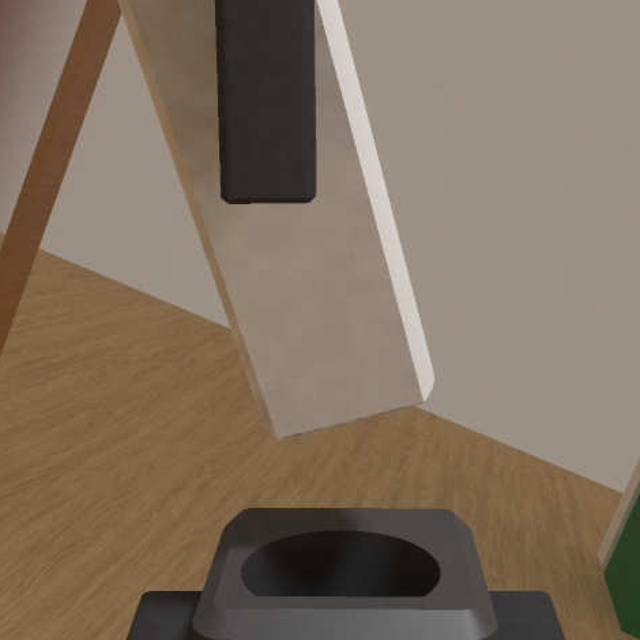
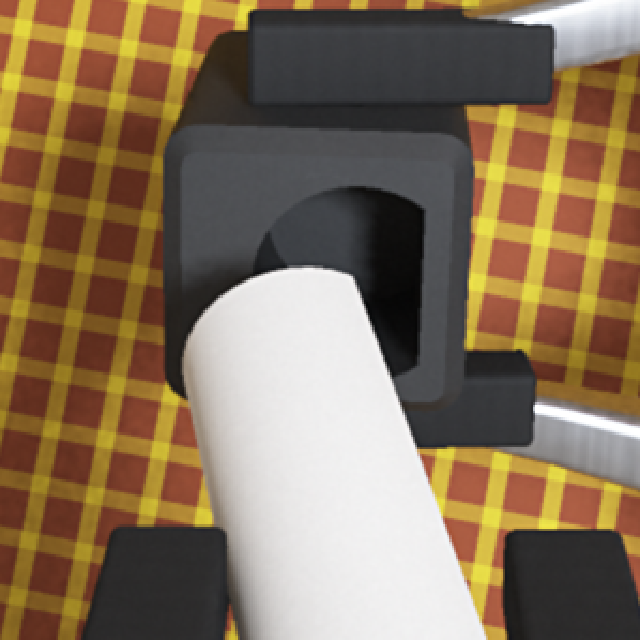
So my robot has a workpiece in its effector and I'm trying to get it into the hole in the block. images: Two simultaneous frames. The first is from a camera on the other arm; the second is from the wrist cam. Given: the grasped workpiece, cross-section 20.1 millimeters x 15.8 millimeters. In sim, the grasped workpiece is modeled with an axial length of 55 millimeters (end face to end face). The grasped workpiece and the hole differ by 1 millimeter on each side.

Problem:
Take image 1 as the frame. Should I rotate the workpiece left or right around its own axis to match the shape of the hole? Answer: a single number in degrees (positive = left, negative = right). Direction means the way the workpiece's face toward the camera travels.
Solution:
2
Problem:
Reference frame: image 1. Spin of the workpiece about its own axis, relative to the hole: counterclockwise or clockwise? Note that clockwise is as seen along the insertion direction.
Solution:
counterclockwise
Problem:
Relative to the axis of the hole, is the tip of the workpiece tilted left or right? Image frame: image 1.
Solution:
right
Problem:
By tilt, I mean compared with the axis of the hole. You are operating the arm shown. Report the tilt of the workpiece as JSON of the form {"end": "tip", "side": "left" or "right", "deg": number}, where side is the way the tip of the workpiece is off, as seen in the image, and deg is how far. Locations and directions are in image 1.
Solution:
{"end": "tip", "side": "right", "deg": 15}
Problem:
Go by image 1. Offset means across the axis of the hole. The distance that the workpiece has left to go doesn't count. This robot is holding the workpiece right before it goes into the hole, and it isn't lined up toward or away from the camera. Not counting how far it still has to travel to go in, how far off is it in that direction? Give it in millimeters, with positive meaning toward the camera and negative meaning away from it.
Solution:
-6.0 mm
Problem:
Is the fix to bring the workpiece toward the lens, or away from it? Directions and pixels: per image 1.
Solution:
Toward the lens, 6.0 mm.
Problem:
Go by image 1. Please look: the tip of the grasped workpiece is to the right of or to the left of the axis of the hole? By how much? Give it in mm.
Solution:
right, 0.9 mm
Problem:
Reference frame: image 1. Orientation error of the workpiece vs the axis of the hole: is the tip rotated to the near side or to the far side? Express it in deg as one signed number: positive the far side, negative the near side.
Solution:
15
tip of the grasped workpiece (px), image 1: x=348, y=397
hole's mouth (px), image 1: x=340, y=569
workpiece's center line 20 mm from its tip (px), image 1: x=300, y=238
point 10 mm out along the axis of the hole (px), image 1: x=340, y=482
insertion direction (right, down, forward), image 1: [0.00, 0.99, 0.16]
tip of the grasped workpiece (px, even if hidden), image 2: x=289, y=351
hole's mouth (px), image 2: x=357, y=286
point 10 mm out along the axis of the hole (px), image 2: x=355, y=326
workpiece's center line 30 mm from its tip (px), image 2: x=362, y=599
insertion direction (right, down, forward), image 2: [0.02, -0.28, 0.96]
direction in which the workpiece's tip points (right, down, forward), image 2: [-0.22, -0.51, 0.83]
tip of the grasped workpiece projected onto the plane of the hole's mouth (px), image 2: x=299, y=277
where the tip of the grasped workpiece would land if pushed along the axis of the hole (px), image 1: x=348, y=547
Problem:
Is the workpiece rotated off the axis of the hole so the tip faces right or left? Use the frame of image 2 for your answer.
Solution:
left
